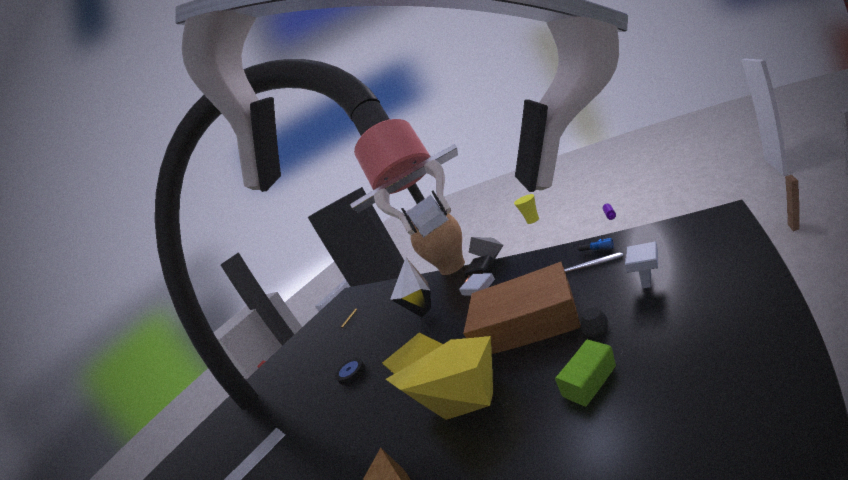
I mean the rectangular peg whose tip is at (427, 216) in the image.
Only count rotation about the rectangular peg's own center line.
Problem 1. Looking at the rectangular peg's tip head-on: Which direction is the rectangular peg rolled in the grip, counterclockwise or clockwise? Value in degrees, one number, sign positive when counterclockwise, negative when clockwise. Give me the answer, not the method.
5.6
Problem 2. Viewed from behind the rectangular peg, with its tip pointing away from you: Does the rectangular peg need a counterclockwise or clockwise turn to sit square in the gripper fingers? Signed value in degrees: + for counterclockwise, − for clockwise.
5.6
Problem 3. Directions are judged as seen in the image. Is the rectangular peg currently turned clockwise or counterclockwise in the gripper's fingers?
Counterclockwise
